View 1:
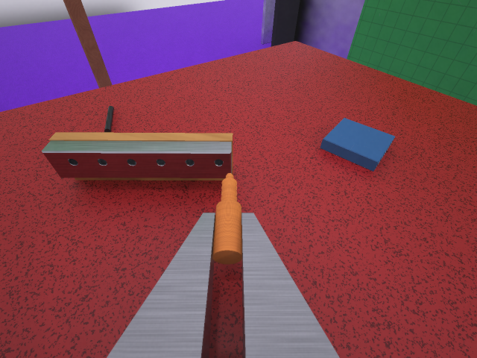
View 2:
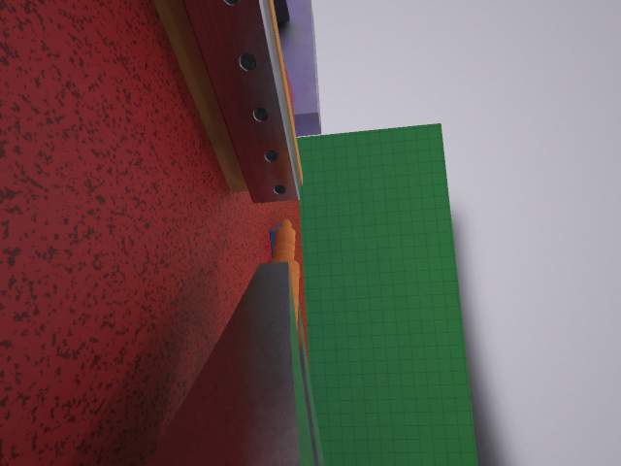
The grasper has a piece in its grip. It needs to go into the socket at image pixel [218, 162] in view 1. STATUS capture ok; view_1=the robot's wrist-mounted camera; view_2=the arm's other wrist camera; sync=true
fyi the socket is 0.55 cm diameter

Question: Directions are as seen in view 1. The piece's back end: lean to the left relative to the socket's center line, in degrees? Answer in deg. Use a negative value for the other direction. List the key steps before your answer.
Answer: Tip at (229, 174)
50 mm back along its center line: (227, 250)
If it were straight, that would be at (227, 250)
The difference has a component of 0.0 px to the right
At about 2.17 px/mm, that's 0.0 / 2.17 = 0.0 mm
Its back end leans asin(0.0 / 50) = 0° that way
Final answer: 0
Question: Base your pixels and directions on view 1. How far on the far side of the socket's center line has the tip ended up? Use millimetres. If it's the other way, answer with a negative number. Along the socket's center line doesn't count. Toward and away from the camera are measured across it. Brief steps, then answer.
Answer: View 1: tip at (229, 174), socket at (218, 162)
View 2: tip at (286, 221), socket at (279, 189)
Let g be the gap along the axis, d the offset away from view 1's camera, and s the offset to the right in view 1
s ≈ 7.2 mm
In view 1 it looks 6.7 mm out along the axis: 0.66 g + 0.75 d - 0.03 s = 6.7
In view 2 it looks 4.5 mm across the axis (right is positive): -0.98 d + 0.2 s = 4.5
Solving: g = 14.0 mm, d = -3.1 mm
Final answer: -3.1
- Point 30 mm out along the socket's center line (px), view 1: (216, 197)
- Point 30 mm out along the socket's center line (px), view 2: (274, 238)
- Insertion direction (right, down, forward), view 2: [0.01, -0.75, 0.66]
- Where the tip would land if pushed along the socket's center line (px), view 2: (288, 200)
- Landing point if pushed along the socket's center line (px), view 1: (230, 159)
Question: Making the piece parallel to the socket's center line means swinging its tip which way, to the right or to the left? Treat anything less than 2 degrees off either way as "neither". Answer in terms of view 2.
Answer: neither
